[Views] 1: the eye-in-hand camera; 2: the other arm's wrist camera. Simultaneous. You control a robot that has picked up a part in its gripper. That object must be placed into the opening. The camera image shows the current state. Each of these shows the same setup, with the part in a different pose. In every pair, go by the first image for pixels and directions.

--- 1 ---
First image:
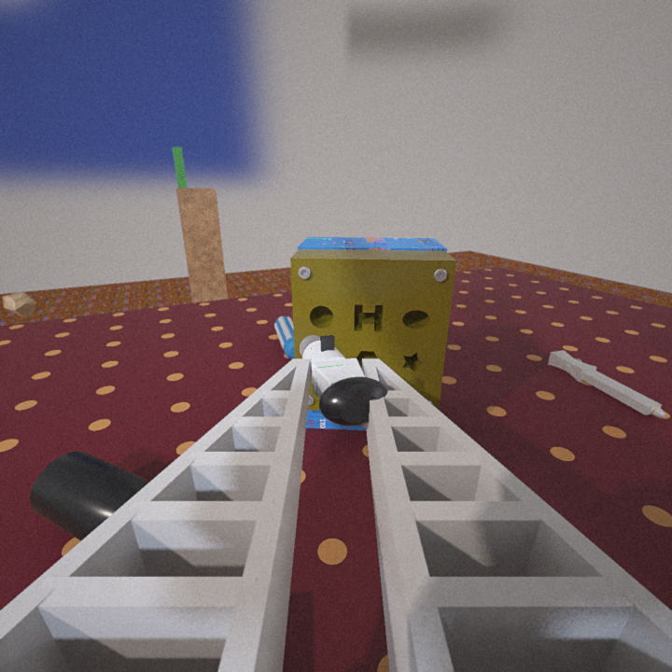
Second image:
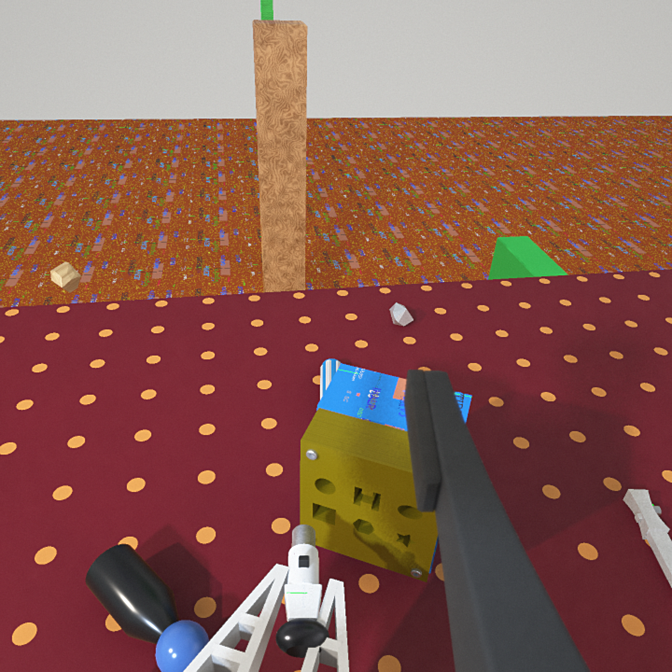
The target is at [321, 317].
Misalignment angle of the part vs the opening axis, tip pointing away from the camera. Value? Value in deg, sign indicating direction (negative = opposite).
+12

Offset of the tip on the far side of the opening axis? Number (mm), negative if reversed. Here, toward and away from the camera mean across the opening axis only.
+3.9

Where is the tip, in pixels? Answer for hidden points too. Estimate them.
[312, 347]

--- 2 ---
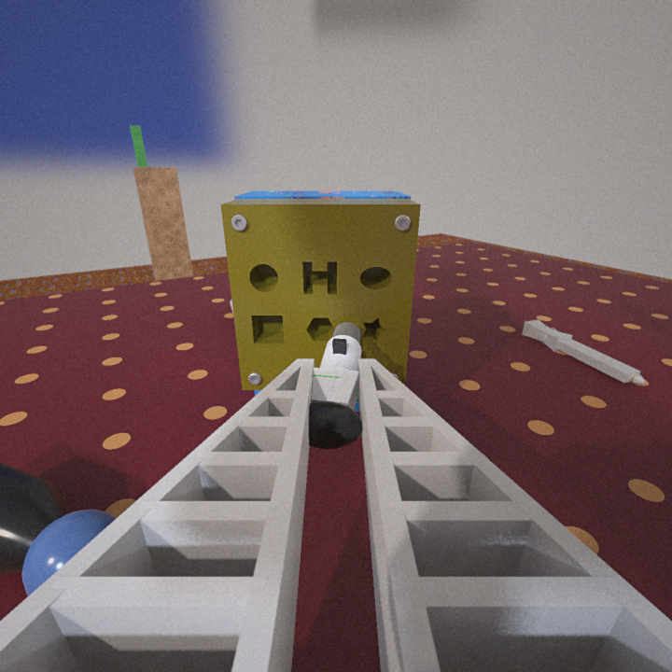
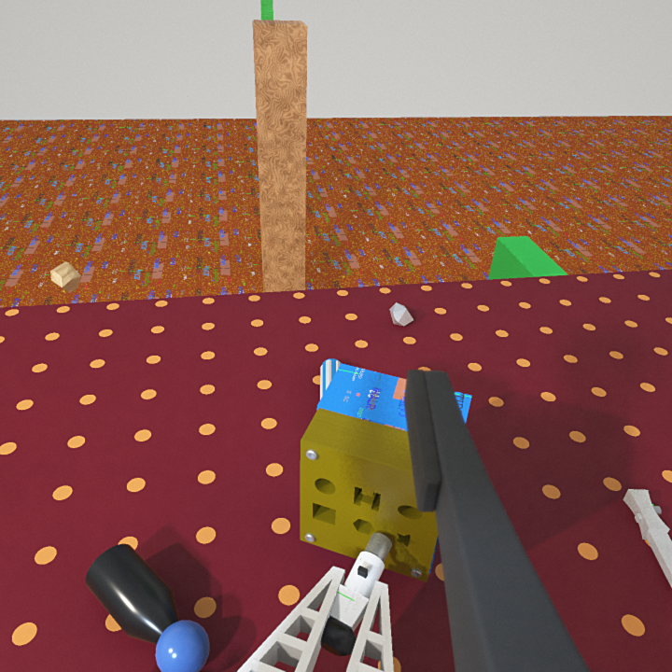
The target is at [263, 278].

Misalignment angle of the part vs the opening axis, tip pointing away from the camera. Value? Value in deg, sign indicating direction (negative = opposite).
-9

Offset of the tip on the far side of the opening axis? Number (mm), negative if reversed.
+12.2

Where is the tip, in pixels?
[347, 333]

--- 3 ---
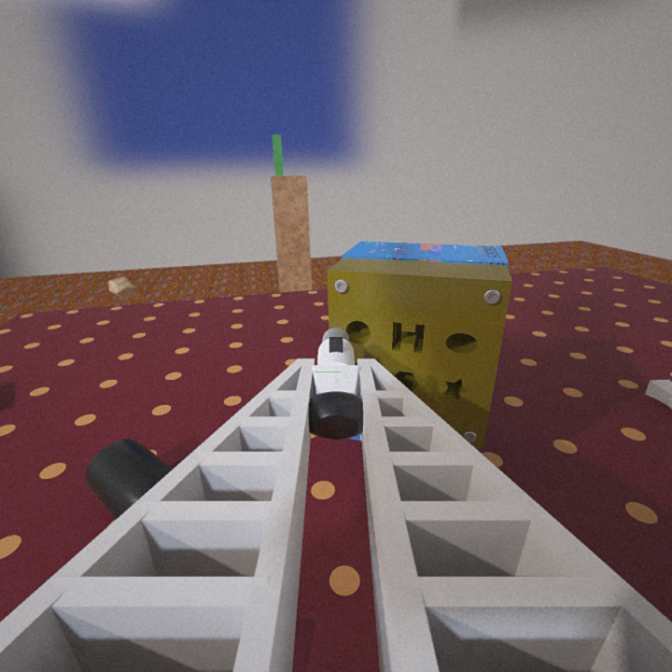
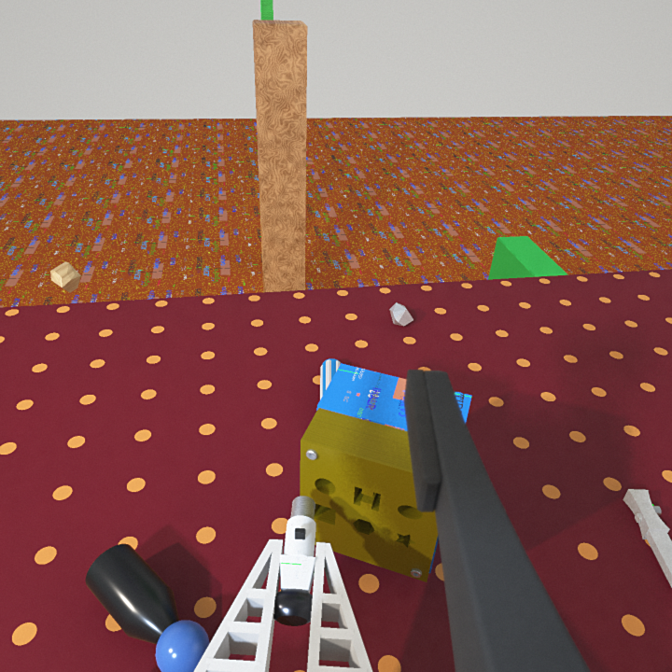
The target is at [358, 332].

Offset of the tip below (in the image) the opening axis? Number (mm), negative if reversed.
-2.2

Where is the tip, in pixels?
[335, 339]

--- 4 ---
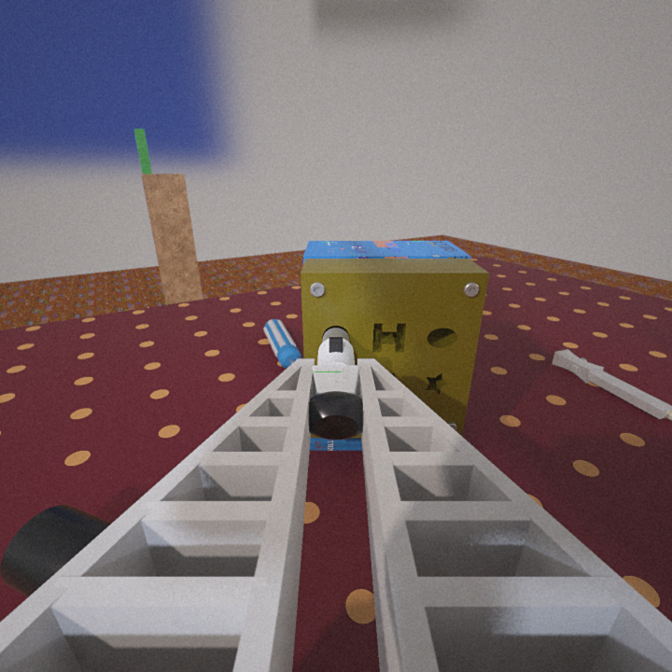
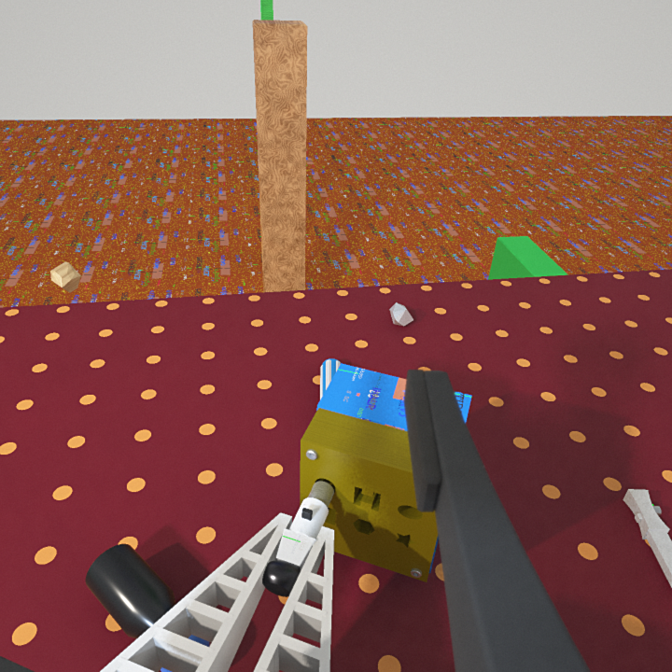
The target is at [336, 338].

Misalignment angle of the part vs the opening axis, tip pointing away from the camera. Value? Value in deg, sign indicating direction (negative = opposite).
0

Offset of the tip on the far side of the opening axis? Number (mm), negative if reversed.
+0.1

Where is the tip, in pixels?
[336, 339]

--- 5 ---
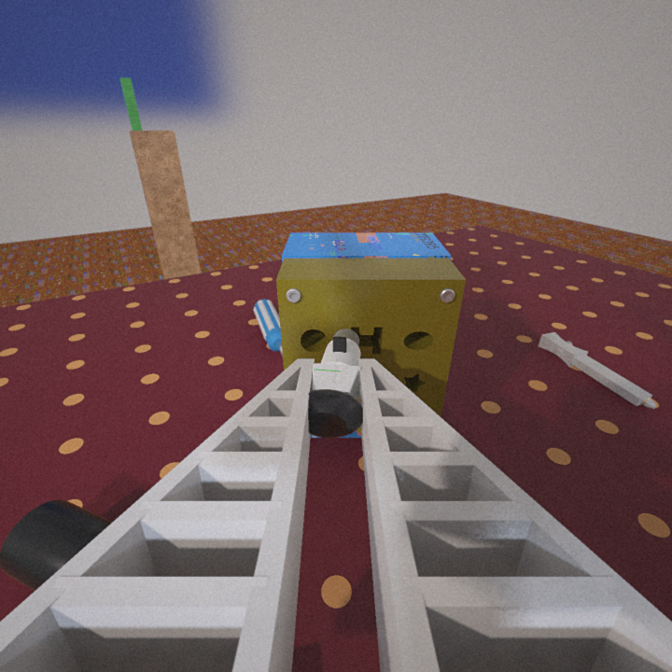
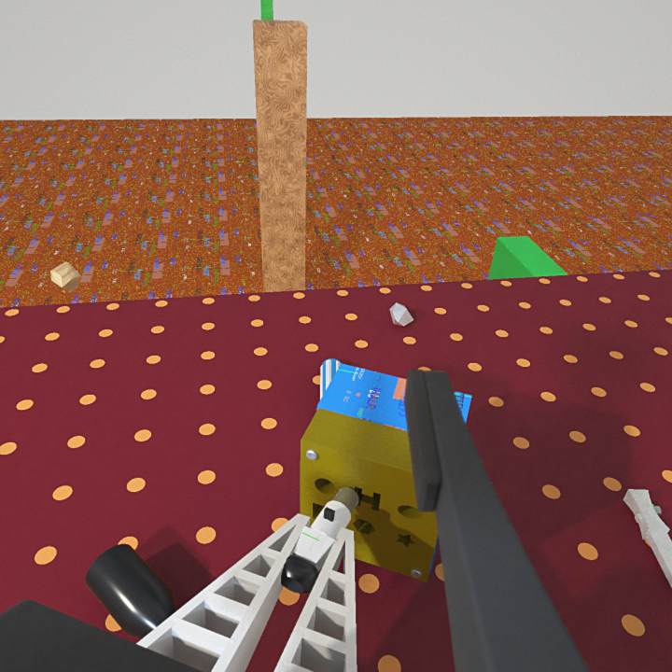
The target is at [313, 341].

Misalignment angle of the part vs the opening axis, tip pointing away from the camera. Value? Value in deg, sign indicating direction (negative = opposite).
+7

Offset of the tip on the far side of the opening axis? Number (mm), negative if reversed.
-1.9

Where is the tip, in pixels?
[346, 340]
